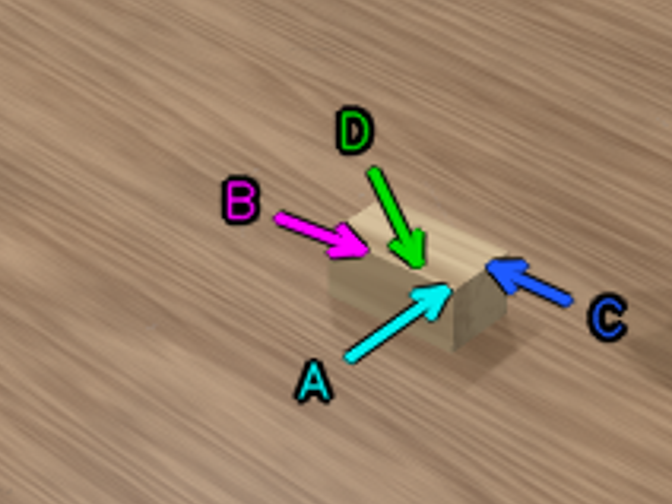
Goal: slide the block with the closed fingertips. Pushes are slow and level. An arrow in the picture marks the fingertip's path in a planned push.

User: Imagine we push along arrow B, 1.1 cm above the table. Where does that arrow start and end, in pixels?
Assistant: From (279, 218) to (360, 249)

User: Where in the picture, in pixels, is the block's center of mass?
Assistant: (417, 273)

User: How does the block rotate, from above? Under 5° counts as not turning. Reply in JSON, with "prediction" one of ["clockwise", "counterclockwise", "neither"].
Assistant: {"prediction": "neither"}
